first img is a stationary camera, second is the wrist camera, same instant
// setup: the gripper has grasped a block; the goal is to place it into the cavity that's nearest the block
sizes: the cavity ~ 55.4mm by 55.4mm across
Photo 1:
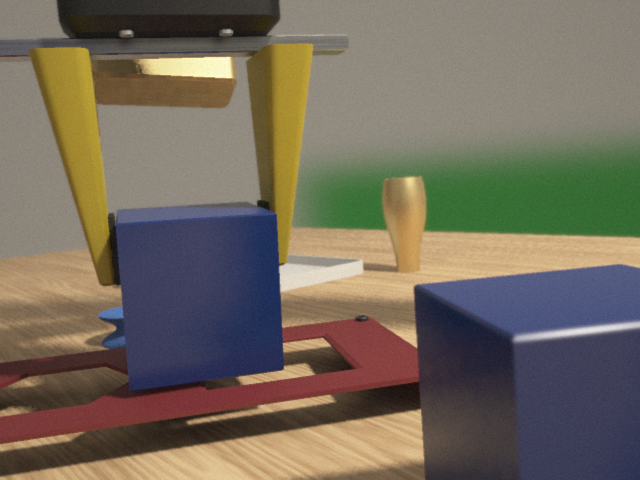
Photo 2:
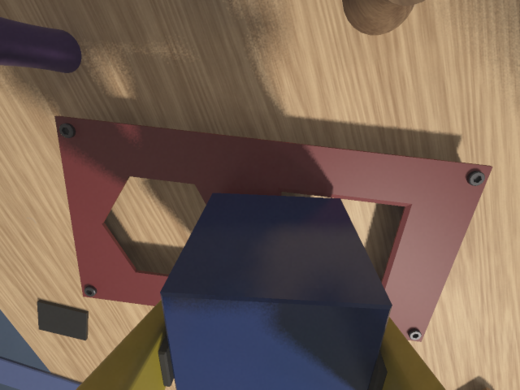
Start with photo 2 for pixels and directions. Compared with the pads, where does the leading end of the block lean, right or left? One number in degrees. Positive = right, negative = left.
-1
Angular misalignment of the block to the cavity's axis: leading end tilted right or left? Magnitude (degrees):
left, 1°
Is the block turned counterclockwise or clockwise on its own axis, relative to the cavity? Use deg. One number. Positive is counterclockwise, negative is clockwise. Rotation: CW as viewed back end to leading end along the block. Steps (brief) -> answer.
Across its leading end, its midline runs from (217,244) to (330,250)
Matched to the cavity, that would run from (217,241) to (329,253)
So it's rolled about 4° counterclockwise
Answer: 4
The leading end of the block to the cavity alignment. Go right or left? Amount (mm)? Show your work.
Leading end at (273,247), cavity at (331,252)
Gap along the axis ≈ 3.5 mm
Pushed straight in, it lands at (273,243)
Its miss has a component of 56.7 px left
Scale that way ≈ 2.09 px/mm
Offset = 56.7 / 2.09 = 27.1 mm
Answer: right, 27.1 mm
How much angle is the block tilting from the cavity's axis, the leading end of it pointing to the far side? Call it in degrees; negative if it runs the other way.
-4
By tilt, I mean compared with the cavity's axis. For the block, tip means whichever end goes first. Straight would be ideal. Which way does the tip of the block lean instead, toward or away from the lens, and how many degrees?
Toward the lens, 4°
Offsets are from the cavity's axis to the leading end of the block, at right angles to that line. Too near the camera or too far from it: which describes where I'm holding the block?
Too near the camera.
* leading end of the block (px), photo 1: (200,358)
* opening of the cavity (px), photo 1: (272,357)
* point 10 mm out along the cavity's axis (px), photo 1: (270,333)
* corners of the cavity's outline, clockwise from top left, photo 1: (200,349), (323,333), (357,367), (206,388)
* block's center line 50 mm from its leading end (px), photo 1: (192,232)
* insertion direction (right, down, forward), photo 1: [0.07, 0.99, 0.09]
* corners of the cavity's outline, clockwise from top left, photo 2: (281,192), (406,207), (375,305), (268,291)
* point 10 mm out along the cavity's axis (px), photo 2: (335,265)
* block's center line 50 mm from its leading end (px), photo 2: (271,347)
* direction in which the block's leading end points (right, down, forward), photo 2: [0.05, -0.39, 0.92]
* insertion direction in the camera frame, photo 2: [0.07, -0.34, 0.94]
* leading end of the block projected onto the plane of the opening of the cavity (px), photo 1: (201,366)
